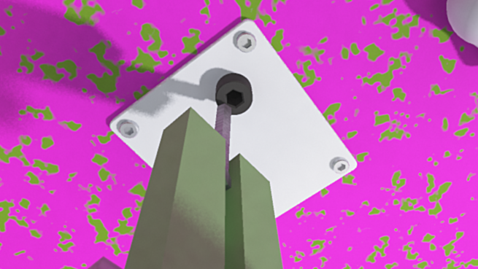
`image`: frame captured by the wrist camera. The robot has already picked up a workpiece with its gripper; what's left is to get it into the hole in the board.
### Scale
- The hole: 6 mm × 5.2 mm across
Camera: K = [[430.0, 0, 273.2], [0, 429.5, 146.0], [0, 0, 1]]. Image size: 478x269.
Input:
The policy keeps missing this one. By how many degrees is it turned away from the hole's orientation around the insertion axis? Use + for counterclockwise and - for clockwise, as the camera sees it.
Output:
-13°

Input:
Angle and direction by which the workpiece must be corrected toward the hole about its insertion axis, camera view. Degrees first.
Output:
13° counterclockwise

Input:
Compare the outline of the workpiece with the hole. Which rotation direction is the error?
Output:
Clockwise

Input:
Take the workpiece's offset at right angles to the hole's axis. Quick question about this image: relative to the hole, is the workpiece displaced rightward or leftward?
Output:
It's displaced leftward.

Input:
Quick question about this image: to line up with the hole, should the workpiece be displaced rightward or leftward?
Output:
It should be displaced rightward.

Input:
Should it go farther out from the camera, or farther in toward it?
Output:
Farther in toward the camera, 3.6 mm.

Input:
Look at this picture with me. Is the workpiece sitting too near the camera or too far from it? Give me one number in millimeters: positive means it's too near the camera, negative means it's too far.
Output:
-3.6 mm
